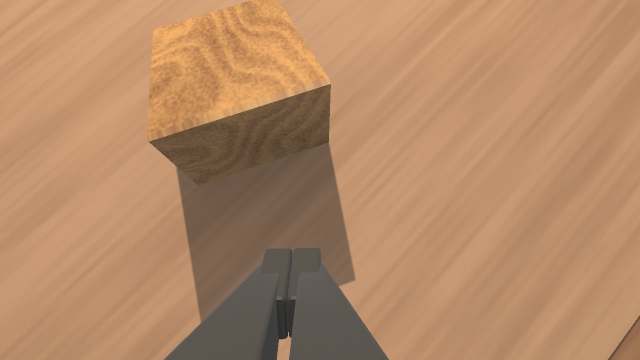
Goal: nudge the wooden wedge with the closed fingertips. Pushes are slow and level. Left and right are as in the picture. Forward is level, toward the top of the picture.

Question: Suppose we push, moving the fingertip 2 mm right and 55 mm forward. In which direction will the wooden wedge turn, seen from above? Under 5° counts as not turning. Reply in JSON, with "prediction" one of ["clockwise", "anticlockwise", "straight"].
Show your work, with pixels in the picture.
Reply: The push goes from (293, 265) to (302, 78).
In the picture, it goes mostly up.
The center of mass is at (238, 88). Projected to the push's height, it's at (226, 58).
The push's line passes right of the center of mass.
Pushing up, right of the center of mass, turns it counterclockwise.
Answer: {"prediction": "anticlockwise"}
